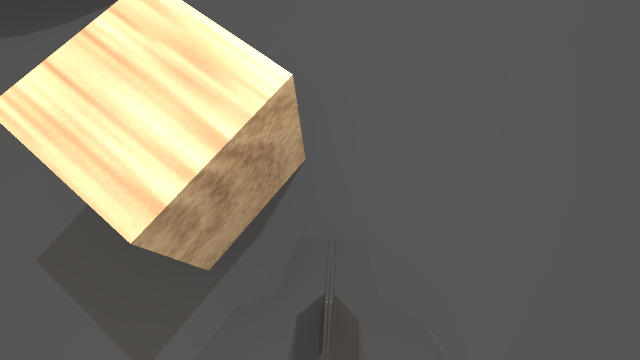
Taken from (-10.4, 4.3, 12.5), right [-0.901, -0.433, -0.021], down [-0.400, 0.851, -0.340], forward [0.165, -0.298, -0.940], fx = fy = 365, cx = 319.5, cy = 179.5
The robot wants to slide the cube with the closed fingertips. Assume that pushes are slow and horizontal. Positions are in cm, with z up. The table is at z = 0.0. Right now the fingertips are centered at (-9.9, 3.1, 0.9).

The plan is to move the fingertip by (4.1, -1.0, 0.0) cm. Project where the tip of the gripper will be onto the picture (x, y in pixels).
(233, 185)

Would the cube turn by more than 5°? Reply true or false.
false

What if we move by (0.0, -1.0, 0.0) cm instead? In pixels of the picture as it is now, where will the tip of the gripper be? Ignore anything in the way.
(344, 236)
